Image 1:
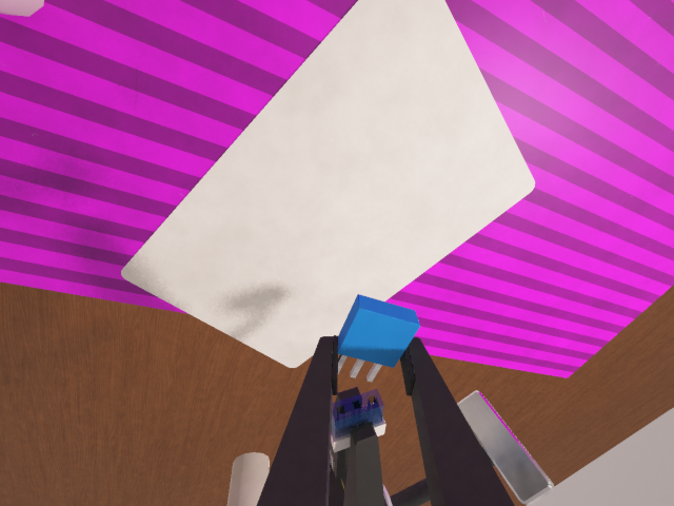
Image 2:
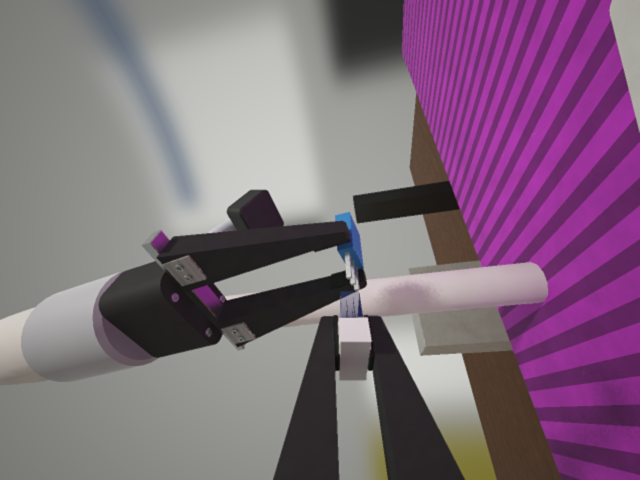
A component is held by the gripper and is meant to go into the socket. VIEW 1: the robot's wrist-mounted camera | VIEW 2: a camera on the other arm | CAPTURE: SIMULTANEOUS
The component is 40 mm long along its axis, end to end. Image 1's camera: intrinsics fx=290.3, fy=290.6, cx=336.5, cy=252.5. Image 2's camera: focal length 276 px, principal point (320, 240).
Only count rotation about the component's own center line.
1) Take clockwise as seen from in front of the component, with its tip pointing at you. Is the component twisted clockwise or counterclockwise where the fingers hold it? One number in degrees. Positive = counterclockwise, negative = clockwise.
-1.0

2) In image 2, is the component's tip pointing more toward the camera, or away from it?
Toward
